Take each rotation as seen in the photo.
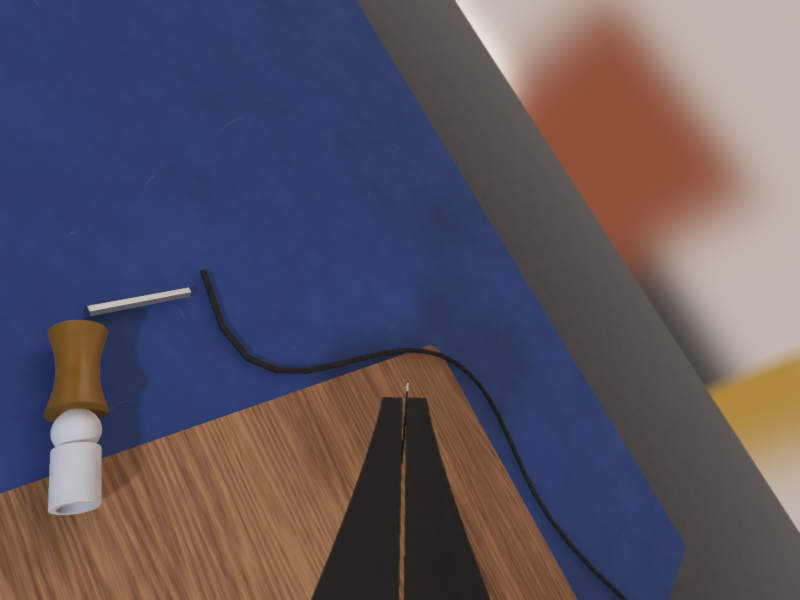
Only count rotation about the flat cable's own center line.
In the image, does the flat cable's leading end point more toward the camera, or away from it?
Away
